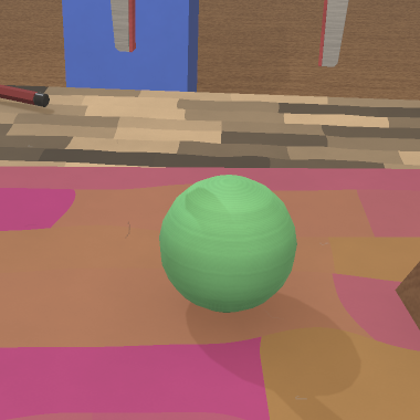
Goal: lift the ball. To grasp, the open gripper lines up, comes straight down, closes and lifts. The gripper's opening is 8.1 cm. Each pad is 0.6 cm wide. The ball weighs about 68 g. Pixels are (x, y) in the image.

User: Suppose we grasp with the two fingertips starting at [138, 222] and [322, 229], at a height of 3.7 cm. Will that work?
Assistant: Yes
